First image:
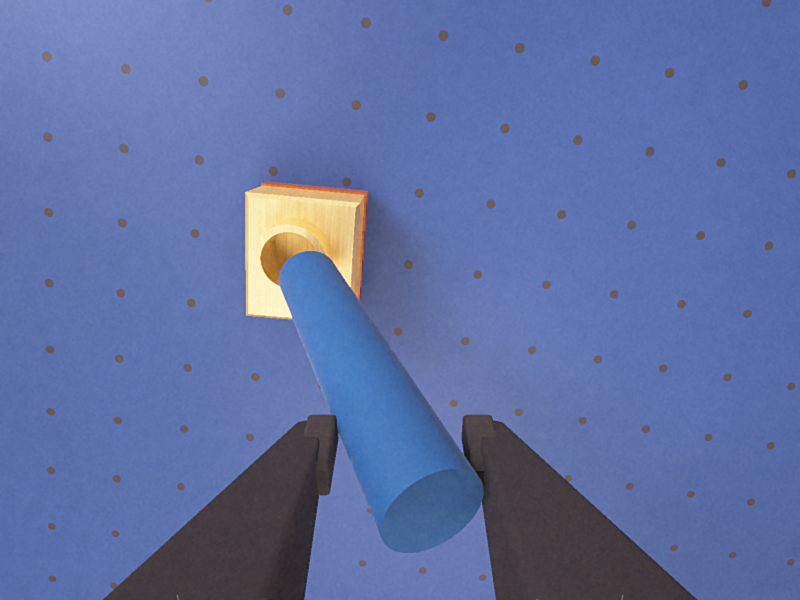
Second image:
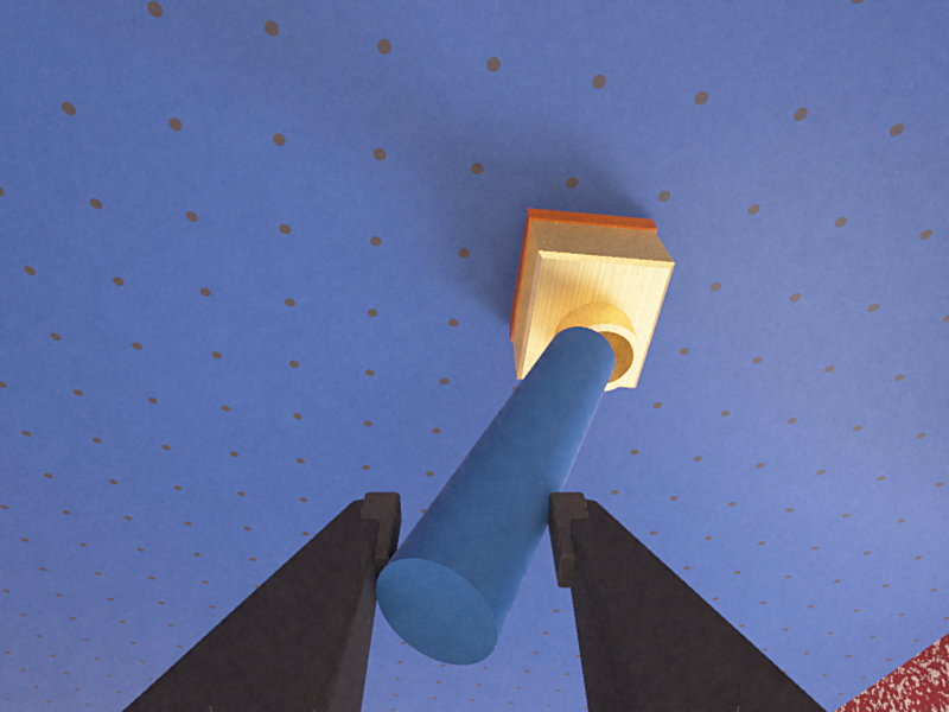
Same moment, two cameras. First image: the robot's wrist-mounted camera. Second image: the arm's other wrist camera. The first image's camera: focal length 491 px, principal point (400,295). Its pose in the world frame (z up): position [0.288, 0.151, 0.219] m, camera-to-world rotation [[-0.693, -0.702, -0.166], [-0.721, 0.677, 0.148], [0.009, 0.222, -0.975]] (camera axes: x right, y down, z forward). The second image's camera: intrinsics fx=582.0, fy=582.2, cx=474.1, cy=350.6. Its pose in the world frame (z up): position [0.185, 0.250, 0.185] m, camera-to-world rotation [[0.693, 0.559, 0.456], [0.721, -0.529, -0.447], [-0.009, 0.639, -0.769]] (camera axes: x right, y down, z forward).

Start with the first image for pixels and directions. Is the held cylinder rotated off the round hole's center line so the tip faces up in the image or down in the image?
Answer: up
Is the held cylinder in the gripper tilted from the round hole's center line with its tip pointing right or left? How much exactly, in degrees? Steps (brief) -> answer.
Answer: Tip at (308,278)
50 mm back along its center line: (351,358)
If it were straight, that would be at (272,334)
The difference has a component of 74.2 px right
At about 3.96 px/mm, that's 74.2 / 3.96 = 18.7 mm
Its tail end leans asin(18.7 / 50) = 22° that way, so its tip points left
Answer: left, 22°
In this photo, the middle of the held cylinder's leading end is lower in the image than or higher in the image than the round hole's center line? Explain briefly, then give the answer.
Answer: Tip at (308,278), round hole at (289,260)
Gap along the axis ≈ 6.2 mm
Pushed straight in, it lands at (311,273)
Its miss has a component of 12.6 px down in the image
Scale that way ≈ 2.75 px/mm
Offset = 12.6 / 2.75 = 4.6 mm
Answer: lower
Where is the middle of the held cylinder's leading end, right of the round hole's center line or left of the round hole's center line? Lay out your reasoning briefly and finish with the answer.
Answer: Tip at (308,278), round hole at (289,260)
Gap along the axis ≈ 6.2 mm
Pushed straight in, it lands at (311,273)
Its miss has a component of 21.4 px right
Scale that way ≈ 2.83 px/mm
Offset = 21.4 / 2.83 = 7.6 mm
Answer: right
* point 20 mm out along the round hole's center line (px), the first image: (275,276)
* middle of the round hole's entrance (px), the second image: (600,359)
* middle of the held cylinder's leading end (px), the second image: (580,358)
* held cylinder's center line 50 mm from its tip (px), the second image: (530,444)
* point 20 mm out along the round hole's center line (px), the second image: (613,400)
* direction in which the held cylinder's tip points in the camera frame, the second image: [0.37, -0.37, 0.85]
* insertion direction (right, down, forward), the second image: [0.00, -0.56, 0.83]
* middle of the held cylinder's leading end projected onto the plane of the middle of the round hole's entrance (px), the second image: (577,346)
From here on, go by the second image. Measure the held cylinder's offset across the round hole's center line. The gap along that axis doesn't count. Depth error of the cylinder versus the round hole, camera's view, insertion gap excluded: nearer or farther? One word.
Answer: nearer
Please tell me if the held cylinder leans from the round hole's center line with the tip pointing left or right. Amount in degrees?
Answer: right, 17°
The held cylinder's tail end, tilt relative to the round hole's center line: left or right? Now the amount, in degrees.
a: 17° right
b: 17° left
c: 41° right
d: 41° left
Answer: b
